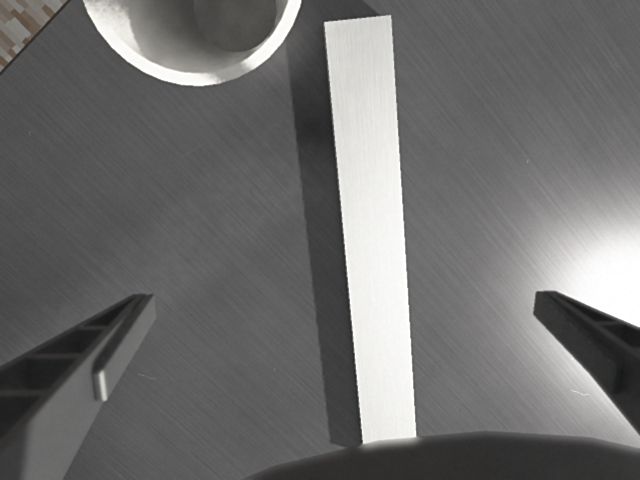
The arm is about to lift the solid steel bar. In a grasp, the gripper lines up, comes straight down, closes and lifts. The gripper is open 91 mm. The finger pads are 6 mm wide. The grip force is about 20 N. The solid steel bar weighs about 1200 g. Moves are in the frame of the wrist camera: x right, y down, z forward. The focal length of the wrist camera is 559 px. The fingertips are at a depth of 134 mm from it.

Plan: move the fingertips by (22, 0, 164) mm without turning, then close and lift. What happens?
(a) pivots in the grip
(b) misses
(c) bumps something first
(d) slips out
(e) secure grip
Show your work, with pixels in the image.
Open fingertips: (287, 268) and (457, 267)
Their height above the table: 12 mm
Way in: clear.
The fingers overlap it by 8 mm from their tips.
Width at the pads: 31 mm
Once gripped, the pads press on it about 5° from head-on.
Weight: about 1200 g
Center of mass: (374, 267), 1 mm horizontally from the middle of where it's gripped
The pads can hold that.
Answer: e

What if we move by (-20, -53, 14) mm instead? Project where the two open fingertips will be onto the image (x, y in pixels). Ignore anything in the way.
(97, 96) and (440, 97)

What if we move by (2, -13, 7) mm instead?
(171, 251) and (530, 249)

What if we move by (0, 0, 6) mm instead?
(162, 303) and (524, 300)

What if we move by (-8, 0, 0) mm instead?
(121, 305) and (500, 302)

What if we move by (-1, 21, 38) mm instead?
(189, 359) and (483, 355)

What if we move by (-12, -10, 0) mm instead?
(105, 265) and (484, 262)
